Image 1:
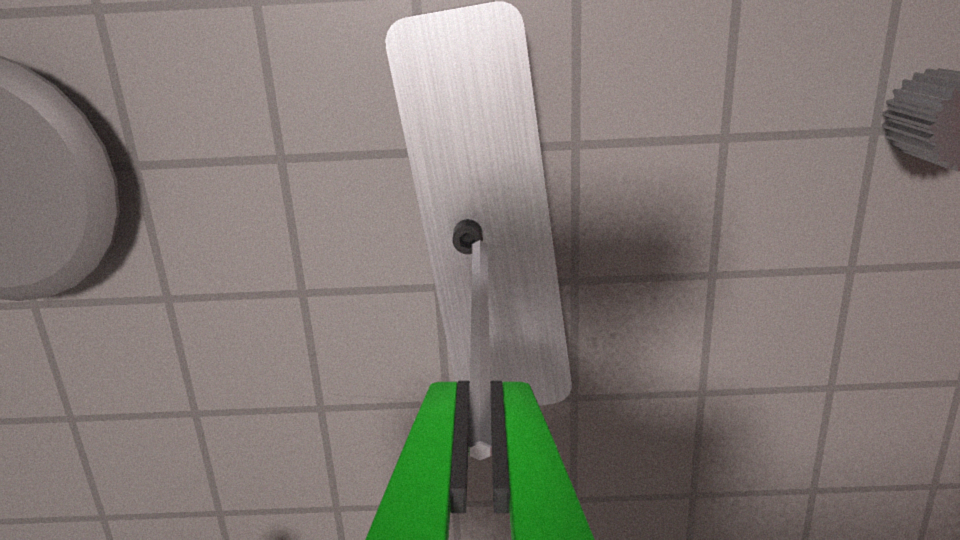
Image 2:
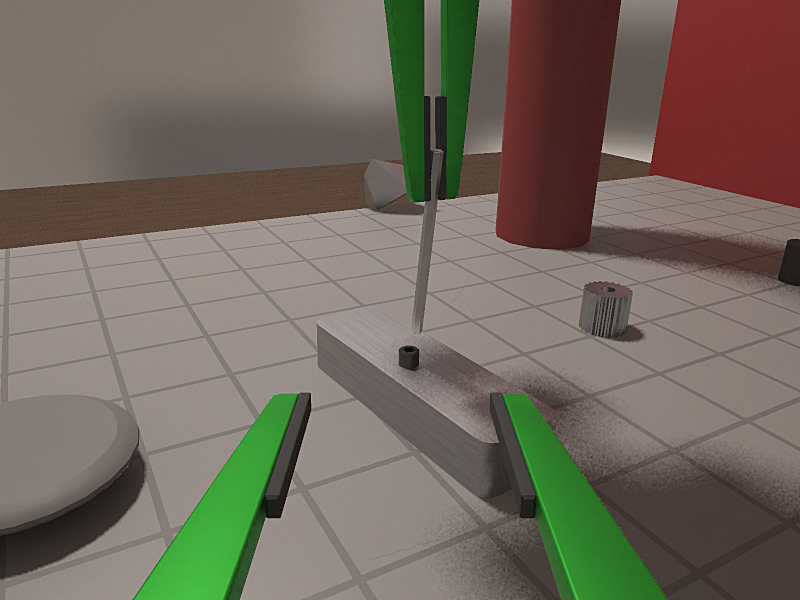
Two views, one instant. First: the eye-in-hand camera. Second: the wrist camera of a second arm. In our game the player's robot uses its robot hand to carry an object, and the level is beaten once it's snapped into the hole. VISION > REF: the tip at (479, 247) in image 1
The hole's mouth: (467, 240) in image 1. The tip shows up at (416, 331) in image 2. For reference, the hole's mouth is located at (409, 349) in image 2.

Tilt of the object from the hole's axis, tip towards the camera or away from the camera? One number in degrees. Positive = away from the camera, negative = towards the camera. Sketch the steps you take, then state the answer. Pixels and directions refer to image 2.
If it were straight, the object would be seen about 65° from end-on
It's seen about 58° from end-on
Its rear end leans 65 - 58 = 7° towards the camera, so its tip points away from the camera
Answer: 7
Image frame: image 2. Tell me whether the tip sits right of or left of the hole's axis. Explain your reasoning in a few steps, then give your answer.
Tip at (416, 331), hole at (409, 349)
Gap along the axis ≈ 7.3 mm
Pushed straight in, it lands at (415, 347)
Its miss has a component of 6.7 px right
Scale that way ≈ 2.39 px/mm
Offset = 6.7 / 2.39 = 2.8 mm
Answer: right
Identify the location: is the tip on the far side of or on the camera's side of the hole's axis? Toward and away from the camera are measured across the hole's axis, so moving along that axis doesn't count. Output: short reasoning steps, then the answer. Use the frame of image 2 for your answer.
Image 2: tip at (416, 331), hole at (409, 349)
Image 1: tip at (479, 247), hole at (467, 240)
Let g be the gap along the axis, d the offset away from image 2's camera, and s the offset to the right in image 2
s ≈ 2.8 mm
In image 2 it looks 7.5 mm out along the axis: 0.89 g + 0.45 d = 7.5
In image 1 it looks 1.7 mm out along the axis: 0.34 g - 0.85 d + 0.4 s = 1.7
Solving: g = 7.3 mm, d = 2.2 mm
Answer: far side
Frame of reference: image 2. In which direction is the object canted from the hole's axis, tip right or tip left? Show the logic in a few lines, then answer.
Tip at (416, 331)
50 mm back along its center line: (429, 220)
If it were straight, that would be at (420, 214)
The difference has a component of 8.4 px right
At about 2.61 px/mm, that's 8.4 / 2.61 = 3.2 mm
Its rear end leans asin(3.2 / 50) = 4° that way, so its tip points left
Answer: left
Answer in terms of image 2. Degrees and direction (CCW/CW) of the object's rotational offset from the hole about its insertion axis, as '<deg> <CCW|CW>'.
9 CW
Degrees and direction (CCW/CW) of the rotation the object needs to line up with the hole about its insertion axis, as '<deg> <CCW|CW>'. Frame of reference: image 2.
9 CCW
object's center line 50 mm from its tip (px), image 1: (479, 358)
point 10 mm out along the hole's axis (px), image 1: (466, 253)
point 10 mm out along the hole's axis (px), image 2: (409, 327)
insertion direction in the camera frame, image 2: [-0.02, 0.93, 0.37]
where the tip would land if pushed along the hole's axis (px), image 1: (479, 238)
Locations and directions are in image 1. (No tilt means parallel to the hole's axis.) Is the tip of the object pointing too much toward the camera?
Yes
